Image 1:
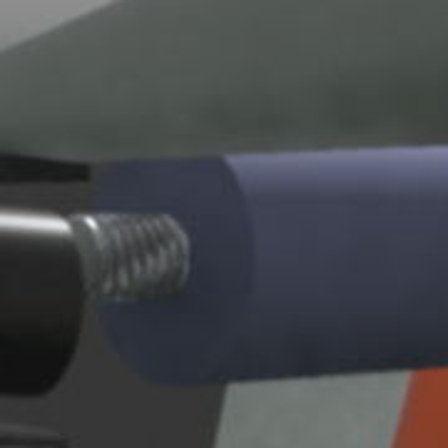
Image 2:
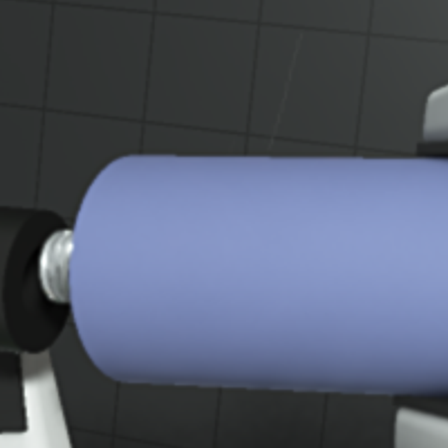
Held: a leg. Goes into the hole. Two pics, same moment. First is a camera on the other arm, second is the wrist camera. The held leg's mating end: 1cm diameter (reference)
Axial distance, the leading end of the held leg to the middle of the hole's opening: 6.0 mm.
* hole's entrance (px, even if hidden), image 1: (35, 304)
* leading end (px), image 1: (74, 258)
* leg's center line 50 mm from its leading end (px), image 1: (433, 253)
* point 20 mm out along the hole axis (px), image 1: (198, 318)
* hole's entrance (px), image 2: (41, 282)
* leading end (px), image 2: (60, 266)
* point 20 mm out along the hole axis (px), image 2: (169, 296)
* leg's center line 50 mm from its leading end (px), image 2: (406, 276)
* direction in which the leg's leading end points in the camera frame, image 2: [-0.88, -0.01, 0.48]
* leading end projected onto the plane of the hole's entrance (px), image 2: (21, 262)
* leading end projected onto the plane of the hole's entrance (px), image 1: (25, 253)
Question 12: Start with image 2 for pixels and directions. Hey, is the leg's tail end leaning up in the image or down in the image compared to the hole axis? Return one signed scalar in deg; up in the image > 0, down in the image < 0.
4
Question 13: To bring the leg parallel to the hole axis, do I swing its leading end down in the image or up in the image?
up
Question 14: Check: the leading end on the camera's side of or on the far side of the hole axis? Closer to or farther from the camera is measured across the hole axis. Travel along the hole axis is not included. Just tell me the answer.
camera's side
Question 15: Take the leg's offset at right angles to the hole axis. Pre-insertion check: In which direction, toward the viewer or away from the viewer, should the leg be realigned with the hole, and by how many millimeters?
Away from the viewer, 5.9 mm
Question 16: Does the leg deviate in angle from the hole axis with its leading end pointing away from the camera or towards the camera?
away
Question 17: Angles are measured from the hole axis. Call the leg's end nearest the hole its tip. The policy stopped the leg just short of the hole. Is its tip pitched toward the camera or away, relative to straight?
Its tip is pitched away from the camera.
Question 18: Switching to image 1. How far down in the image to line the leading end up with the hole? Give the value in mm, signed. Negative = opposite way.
5.5
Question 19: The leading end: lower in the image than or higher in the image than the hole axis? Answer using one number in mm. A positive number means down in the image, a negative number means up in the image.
-5.5
